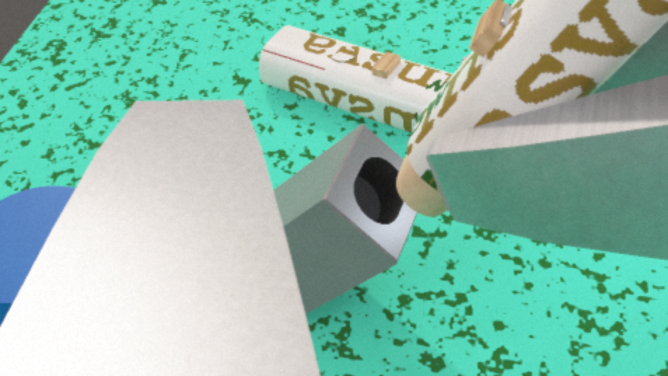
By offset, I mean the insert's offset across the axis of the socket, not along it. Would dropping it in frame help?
No
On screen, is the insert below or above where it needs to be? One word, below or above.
below
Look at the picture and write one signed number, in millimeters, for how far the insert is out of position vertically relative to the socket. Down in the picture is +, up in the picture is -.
+2.9 mm
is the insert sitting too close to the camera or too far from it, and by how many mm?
too close to the camera, 16.1 mm
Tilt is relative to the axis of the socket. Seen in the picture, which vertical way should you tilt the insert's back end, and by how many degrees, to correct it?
Down, 12°
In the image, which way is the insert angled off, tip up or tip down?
Tip down
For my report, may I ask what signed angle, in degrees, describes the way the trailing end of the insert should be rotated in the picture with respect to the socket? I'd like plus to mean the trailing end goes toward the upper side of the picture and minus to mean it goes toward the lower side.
-12°
